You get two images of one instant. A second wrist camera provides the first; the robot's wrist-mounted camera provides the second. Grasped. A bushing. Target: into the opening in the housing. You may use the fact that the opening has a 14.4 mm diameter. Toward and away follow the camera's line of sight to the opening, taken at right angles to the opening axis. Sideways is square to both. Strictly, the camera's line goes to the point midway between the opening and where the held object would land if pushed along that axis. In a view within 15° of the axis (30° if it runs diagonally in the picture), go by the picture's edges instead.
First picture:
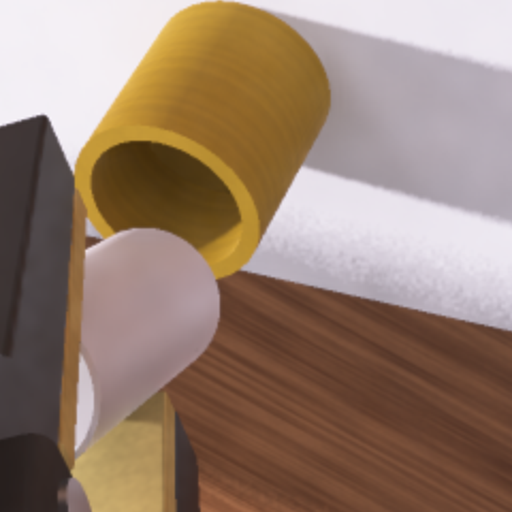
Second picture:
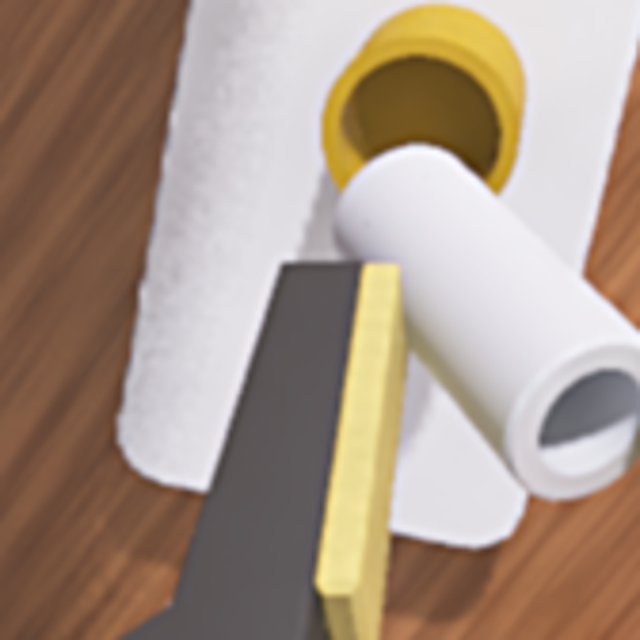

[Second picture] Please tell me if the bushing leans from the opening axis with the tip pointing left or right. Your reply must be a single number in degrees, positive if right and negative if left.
-33
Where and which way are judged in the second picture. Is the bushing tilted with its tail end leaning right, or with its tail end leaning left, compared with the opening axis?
right
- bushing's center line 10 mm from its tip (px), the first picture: [108, 328]
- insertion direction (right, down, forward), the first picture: [0.39, -0.68, 0.62]
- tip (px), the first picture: [148, 301]
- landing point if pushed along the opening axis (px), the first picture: [203, 207]
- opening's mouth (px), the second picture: [420, 135]
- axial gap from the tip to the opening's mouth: 12.1 mm
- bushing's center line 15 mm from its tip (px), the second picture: [490, 310]
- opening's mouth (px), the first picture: [165, 205]
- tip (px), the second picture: [404, 218]
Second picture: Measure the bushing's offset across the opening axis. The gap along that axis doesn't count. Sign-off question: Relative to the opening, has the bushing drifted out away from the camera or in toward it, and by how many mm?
Out away from the camera, 3.5 mm
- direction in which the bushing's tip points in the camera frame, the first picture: [0.30, -0.22, 0.93]
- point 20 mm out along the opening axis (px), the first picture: [69, 364]
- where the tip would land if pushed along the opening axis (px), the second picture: [420, 177]
